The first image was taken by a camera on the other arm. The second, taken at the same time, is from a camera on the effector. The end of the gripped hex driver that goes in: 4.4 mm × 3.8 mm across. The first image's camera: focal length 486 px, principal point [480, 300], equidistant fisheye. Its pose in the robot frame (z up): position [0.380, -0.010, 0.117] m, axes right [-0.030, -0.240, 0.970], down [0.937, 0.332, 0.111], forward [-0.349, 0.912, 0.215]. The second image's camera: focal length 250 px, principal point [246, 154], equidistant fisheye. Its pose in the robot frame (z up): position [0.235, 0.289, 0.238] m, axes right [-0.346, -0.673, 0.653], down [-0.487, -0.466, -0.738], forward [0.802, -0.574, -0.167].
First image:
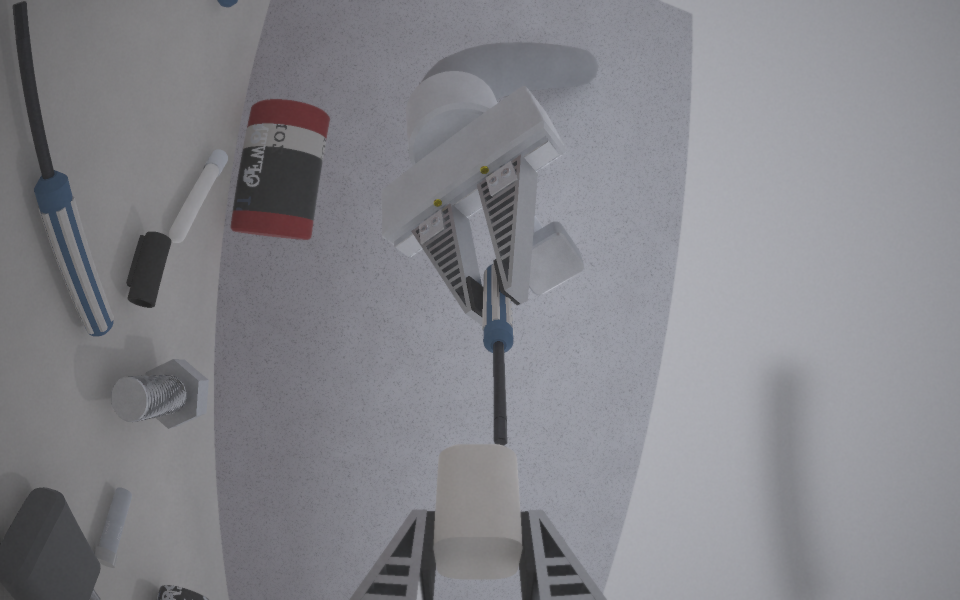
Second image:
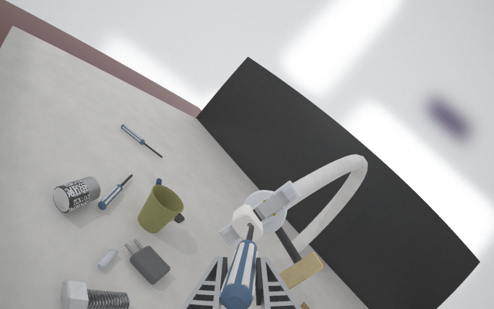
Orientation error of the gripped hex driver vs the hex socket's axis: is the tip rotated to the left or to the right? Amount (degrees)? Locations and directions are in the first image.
Left, 1.0°
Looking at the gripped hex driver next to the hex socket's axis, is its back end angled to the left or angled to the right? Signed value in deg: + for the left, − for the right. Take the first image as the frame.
-1.0
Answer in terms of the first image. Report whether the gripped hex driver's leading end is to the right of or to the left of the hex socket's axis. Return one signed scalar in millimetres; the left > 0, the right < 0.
-3.3
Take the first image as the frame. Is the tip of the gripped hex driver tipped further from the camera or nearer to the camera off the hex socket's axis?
Nearer
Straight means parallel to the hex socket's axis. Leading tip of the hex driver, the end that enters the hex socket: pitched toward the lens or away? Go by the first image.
Toward the lens
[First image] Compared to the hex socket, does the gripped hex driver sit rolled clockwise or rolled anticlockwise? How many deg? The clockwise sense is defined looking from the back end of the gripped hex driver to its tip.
Unclear from this view: probably between 26.0° clockwise and 4.0° anticlockwise. A closer look or another angle would help.
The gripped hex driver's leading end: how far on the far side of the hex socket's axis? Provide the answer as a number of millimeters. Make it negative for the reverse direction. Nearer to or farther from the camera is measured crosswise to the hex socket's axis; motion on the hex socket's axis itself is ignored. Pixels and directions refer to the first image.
+1.9
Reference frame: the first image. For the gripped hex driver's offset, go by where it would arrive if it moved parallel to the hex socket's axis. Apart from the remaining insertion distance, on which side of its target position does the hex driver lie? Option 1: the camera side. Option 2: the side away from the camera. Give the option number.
2
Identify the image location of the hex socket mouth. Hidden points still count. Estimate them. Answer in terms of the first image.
[490, 473]
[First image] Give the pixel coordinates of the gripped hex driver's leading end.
[500, 442]
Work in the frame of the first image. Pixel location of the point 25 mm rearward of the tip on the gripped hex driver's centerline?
[499, 392]
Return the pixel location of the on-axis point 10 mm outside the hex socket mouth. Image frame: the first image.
[490, 446]
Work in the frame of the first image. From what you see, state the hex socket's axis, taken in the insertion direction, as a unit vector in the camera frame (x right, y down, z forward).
[0.00, 0.60, -0.80]
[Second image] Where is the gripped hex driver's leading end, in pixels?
[251, 227]
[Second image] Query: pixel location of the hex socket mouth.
[249, 225]
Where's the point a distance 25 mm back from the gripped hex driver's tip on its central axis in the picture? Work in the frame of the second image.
[250, 234]
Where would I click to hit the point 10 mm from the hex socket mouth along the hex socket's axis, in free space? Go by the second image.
[249, 229]
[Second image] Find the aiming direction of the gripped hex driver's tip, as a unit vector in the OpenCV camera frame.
[0.07, 0.04, 1.00]
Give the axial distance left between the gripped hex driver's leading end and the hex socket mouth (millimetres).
12.6 mm
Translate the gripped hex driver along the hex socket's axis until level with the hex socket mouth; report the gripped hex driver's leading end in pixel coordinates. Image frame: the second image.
[251, 221]
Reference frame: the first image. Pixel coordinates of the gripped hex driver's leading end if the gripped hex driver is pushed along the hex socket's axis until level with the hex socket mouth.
[501, 476]
